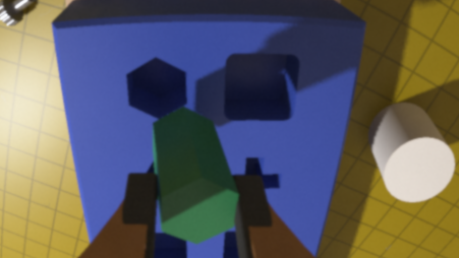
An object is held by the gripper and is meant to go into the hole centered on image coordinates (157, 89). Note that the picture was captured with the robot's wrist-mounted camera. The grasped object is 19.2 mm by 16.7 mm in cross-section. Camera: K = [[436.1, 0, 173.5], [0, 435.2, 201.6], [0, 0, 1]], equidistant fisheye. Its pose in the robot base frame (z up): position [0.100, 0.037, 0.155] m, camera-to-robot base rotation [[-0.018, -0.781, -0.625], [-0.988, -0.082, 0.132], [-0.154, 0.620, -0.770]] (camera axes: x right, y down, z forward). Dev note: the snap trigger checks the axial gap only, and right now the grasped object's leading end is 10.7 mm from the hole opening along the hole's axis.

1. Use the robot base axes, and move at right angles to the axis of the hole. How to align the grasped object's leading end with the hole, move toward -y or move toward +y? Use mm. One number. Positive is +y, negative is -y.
6.9
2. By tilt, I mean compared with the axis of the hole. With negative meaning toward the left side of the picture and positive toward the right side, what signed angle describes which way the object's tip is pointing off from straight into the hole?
-5°
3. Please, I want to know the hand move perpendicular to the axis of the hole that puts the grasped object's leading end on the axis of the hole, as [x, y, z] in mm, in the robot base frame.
[10.0, 6.9, 1.1]
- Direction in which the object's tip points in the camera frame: [-0.10, -0.63, 0.77]
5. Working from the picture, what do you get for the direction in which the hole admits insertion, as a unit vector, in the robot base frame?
[0.00, 0.16, -0.99]
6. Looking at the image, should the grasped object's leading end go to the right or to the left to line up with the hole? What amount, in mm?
7.4 mm left
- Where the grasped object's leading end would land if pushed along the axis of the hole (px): [181, 119]
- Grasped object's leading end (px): [182, 136]
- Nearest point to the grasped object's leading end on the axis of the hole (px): [155, 105]
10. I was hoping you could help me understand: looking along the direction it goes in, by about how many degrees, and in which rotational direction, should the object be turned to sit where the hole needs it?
3° counterclockwise
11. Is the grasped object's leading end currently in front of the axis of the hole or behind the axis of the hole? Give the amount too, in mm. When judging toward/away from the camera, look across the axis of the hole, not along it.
9.8 mm behind
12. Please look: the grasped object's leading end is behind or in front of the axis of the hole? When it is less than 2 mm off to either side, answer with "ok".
Behind
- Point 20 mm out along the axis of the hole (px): [154, 121]
